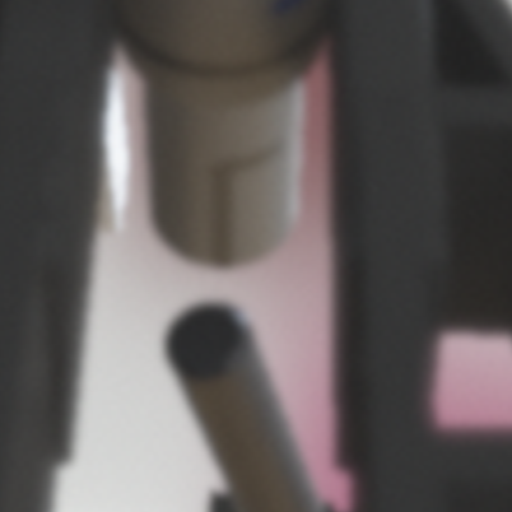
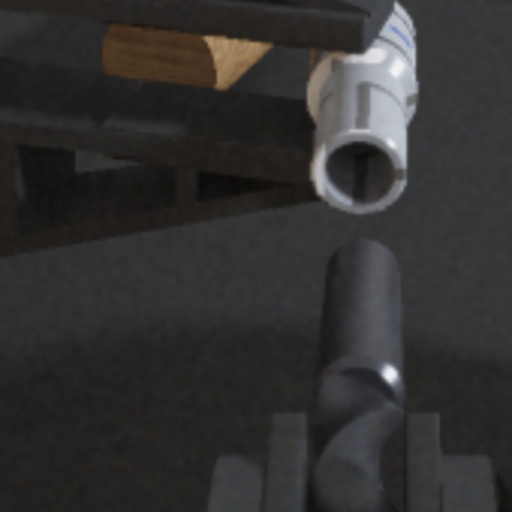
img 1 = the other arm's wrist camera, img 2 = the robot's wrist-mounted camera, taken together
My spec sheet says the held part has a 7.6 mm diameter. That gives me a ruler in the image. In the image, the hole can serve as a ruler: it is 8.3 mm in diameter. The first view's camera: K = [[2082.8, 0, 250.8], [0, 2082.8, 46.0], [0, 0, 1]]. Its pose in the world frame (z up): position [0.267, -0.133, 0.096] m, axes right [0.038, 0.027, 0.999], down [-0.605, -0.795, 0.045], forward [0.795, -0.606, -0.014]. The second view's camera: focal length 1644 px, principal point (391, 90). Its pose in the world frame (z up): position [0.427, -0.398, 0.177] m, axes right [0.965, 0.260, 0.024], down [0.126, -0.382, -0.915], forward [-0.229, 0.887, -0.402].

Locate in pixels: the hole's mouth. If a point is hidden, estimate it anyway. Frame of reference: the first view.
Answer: (222, 208)
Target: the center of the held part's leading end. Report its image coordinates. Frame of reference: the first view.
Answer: (205, 335)
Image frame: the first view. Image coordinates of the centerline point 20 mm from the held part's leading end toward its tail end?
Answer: (254, 447)
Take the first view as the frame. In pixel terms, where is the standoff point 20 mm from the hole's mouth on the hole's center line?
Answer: (223, 343)
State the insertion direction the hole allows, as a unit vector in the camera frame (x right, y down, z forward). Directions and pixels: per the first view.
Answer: [0.01, -0.61, -0.79]
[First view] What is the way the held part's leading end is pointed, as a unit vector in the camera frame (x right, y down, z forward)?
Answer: [-0.20, -0.60, -0.77]
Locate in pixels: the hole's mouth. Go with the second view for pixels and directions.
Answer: (359, 174)
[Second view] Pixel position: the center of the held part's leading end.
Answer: (363, 272)
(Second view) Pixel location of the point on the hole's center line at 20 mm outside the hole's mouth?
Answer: (356, 259)
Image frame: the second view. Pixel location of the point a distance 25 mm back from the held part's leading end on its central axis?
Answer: (360, 358)
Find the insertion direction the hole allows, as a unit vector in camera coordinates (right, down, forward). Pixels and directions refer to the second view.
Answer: [0.00, -0.39, 0.92]
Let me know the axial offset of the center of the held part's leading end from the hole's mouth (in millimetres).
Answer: 20.2
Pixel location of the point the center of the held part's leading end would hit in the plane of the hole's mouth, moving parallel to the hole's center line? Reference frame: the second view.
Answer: (365, 185)
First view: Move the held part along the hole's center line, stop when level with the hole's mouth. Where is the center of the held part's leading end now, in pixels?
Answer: (203, 198)
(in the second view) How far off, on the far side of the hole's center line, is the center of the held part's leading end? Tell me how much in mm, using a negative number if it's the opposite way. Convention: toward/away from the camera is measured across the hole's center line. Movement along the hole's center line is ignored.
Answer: +1.5
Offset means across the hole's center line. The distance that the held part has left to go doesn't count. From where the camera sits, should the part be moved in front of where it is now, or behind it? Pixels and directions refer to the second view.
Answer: in front
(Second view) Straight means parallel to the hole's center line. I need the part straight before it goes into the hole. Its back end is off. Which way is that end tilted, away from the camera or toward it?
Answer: Toward the camera.
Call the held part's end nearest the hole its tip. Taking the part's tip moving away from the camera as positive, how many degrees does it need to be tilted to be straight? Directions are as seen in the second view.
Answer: -12°
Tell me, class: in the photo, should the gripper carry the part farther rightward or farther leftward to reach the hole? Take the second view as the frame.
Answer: It should carry it farther leftward.
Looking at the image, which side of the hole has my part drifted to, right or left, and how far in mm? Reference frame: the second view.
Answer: Right, 0.8 mm
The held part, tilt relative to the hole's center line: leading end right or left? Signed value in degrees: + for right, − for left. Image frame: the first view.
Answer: -12
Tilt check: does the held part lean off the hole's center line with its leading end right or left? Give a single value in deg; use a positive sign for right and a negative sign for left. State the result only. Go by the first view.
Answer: -12
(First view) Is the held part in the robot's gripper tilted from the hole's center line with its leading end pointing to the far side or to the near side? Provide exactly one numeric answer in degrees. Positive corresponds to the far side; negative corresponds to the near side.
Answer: +1
